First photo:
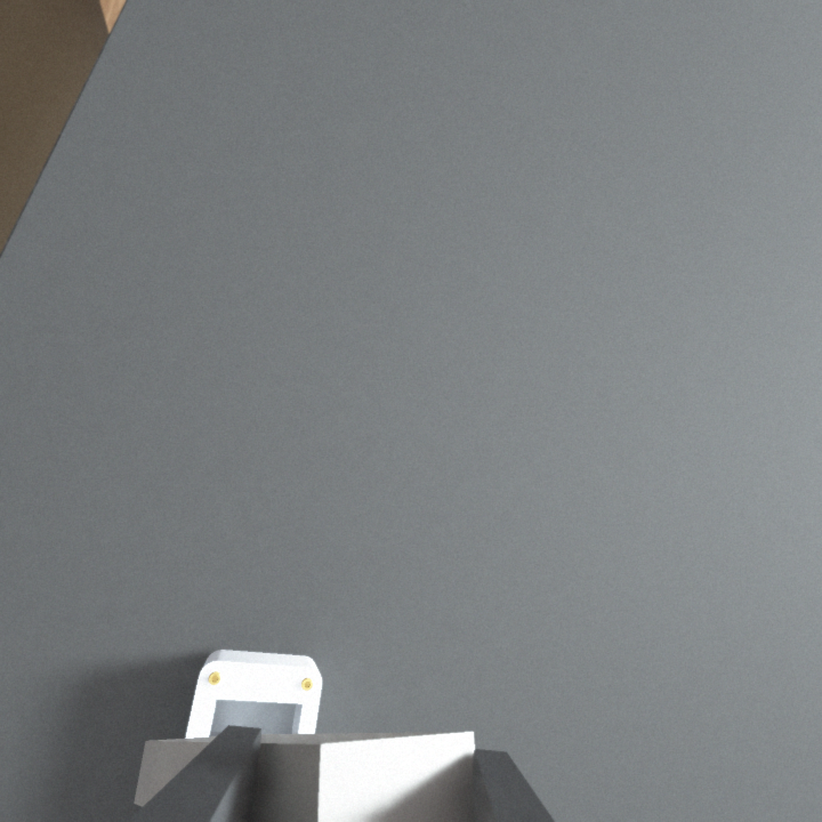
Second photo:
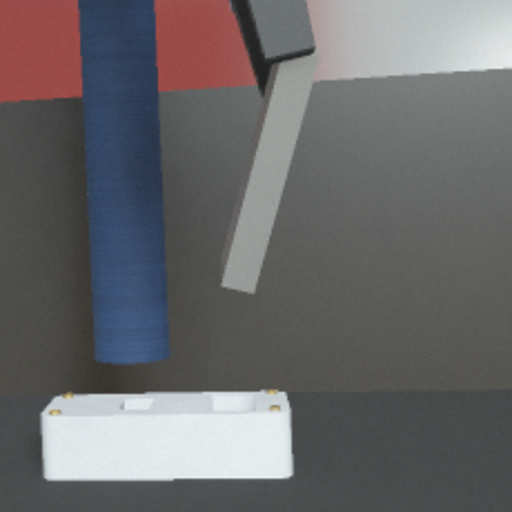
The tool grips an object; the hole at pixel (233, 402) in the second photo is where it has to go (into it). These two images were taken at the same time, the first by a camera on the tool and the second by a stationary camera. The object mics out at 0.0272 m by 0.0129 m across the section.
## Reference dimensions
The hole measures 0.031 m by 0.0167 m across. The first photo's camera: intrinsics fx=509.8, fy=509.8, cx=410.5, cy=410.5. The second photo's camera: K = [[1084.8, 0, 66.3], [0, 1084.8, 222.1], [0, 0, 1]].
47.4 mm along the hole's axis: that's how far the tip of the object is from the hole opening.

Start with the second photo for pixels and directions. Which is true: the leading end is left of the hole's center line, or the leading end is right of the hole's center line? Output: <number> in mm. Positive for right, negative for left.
3.6
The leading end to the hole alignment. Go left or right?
Left
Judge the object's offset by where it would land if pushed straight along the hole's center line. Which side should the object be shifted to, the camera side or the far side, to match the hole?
The camera side, 15.9 mm.
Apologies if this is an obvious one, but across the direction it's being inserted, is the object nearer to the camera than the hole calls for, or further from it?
further
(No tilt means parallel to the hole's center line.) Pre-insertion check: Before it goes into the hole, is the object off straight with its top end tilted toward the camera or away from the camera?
Its top end is tilted 20° toward the camera.
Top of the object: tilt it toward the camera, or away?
Away
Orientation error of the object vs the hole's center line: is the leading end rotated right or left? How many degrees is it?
Left, 16°
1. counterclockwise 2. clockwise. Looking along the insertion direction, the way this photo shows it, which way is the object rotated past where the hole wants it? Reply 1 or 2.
1
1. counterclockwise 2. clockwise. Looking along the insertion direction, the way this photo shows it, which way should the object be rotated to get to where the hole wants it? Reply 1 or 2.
2
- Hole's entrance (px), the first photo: [255, 727]
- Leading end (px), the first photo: [195, 766]
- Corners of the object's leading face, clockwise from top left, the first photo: [145, 740], [248, 734], [242, 790], [133, 803]
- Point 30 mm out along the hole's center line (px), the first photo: [254, 758]
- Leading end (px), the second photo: [237, 275]
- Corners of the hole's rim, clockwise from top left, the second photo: [212, 395], [254, 394], [256, 410], [210, 410]
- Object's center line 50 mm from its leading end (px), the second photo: [268, 158]
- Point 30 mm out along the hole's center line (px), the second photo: [230, 324]
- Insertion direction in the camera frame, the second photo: [0.05, 1.00, 0.02]
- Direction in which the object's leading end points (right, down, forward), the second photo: [-0.18, 0.90, 0.39]
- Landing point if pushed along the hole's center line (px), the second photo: [242, 394]
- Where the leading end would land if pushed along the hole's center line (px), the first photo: [210, 714]
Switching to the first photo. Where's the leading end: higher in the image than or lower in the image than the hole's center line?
Higher
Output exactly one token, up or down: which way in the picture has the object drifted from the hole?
up
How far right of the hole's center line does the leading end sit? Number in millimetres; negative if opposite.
-15.4
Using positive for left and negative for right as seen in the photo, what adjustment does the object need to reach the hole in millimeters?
-15.4 mm
